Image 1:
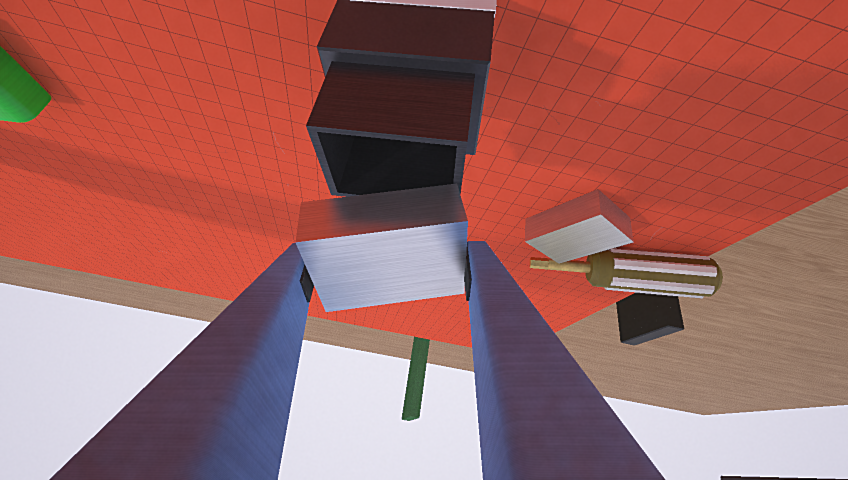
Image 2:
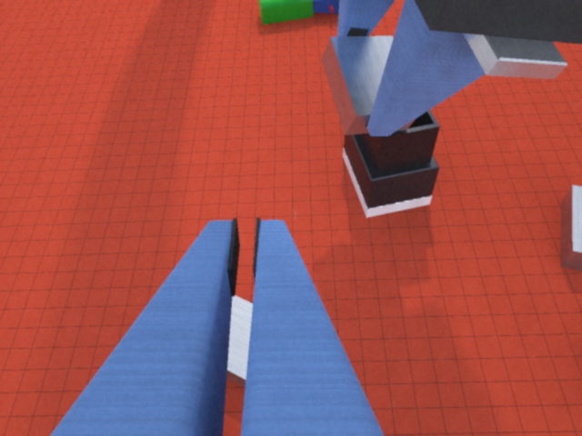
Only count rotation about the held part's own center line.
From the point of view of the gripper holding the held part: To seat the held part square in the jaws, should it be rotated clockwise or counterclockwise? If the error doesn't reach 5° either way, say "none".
none

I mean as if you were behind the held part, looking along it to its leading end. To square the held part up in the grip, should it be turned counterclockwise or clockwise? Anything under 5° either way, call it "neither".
neither
